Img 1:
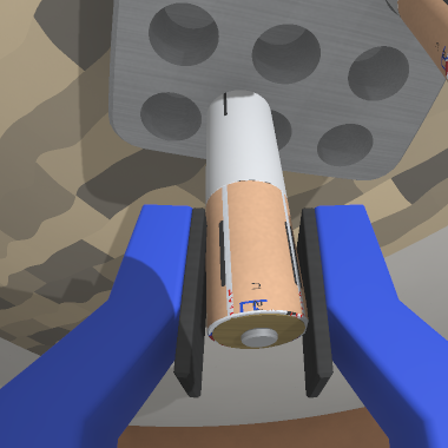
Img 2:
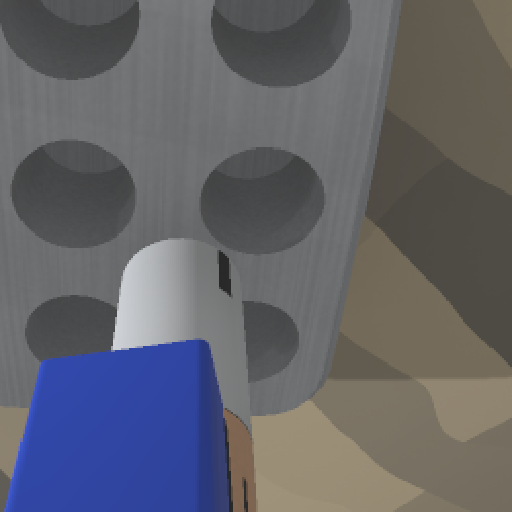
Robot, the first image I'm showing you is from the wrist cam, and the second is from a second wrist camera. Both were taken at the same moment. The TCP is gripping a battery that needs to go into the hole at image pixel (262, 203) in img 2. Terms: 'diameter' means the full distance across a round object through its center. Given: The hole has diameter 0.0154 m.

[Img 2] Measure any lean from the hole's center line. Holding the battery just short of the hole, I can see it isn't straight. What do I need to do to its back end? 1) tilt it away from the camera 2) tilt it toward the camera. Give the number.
1
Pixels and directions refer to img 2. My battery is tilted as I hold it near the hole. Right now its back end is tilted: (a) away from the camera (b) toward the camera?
b
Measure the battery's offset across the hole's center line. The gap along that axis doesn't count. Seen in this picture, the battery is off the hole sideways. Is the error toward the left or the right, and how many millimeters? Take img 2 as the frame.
Toward the left, 11 mm
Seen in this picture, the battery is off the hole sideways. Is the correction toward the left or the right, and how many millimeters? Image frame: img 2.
Toward the right, 11 mm
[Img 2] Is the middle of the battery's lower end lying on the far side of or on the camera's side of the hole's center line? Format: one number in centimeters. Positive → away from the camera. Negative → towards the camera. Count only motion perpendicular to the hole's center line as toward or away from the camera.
0.6
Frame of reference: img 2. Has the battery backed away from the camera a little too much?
Yes
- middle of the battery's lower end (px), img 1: (238, 115)
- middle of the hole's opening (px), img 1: (261, 133)
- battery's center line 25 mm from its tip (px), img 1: (246, 201)
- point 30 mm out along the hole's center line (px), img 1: (267, 229)
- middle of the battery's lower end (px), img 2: (180, 287)
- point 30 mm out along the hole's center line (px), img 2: (291, 377)
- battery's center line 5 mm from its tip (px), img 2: (180, 312)
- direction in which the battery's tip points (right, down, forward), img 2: [0.03, -0.52, 0.86]
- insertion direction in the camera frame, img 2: [0.01, -0.56, 0.83]
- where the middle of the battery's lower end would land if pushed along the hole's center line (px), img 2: (180, 253)
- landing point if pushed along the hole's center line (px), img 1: (239, 97)
